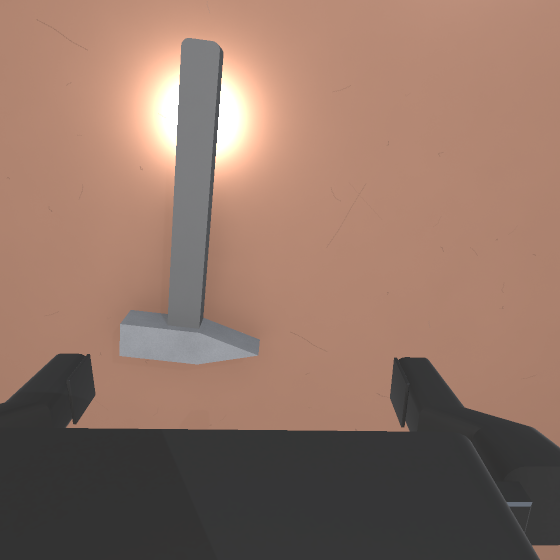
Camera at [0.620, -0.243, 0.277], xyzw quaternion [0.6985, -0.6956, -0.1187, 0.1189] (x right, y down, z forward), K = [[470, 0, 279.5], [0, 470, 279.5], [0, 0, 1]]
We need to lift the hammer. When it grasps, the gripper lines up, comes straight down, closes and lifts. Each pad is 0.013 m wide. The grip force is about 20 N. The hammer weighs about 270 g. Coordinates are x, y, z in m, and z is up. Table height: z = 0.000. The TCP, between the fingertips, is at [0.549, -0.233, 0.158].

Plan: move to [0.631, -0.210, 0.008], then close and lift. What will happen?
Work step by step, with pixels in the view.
Open fingertips: [136, 90] and [298, 92]
Their height above the table: 0.008 m
Way in: clear.
The fingers overlap it by 0.008 m from their tips.
Width at the pads: 0.021 m
Once gripped, the pads press on it about 10° from head-on.
Weight: about 270 g
Center of mass: [180, 323], 0.136 m horizontally from the middle of where it's gripped
That's more twist than the pads can resist.
Answer: It swings in the fingers, since they grip too far from its center of mass.

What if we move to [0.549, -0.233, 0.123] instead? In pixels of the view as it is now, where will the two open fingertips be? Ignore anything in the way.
[129, 323] and [369, 326]

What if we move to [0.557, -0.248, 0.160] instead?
[142, 352] and [451, 355]

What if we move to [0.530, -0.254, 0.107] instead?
[199, 349] and [412, 351]

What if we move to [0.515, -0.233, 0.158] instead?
[107, 469] and [382, 472]
